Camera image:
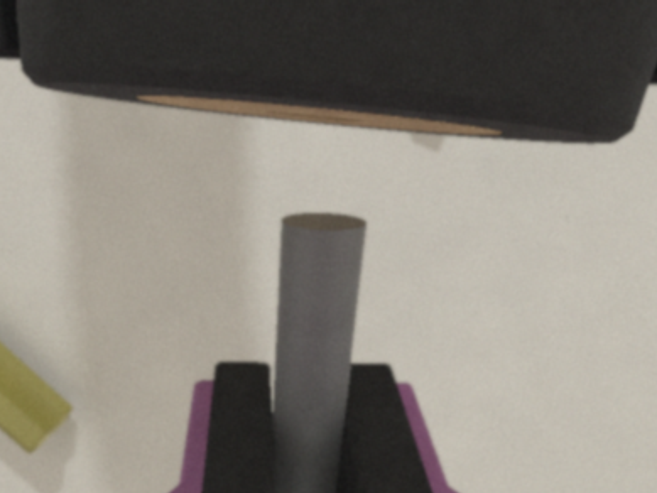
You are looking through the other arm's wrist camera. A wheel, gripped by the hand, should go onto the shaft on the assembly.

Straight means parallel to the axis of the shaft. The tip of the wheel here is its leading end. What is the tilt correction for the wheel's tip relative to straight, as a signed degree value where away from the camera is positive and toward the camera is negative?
+5°
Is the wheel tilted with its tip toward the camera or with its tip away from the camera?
It's tilted 5° with its tip toward the camera.
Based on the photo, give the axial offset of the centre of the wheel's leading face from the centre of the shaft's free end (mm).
7.9 mm
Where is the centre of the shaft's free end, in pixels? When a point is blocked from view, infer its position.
(323,220)
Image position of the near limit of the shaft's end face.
(323,230)
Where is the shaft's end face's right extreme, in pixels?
(366,222)
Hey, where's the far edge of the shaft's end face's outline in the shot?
(324,212)
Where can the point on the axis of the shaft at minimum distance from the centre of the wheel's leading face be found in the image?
(332,117)
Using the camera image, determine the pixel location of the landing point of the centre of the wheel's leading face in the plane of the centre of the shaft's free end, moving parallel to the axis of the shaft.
(308,220)
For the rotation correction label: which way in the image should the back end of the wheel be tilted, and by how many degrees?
Left, 4°
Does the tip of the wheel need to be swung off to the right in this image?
Yes.
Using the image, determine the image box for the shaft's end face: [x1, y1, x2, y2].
[281, 212, 366, 230]
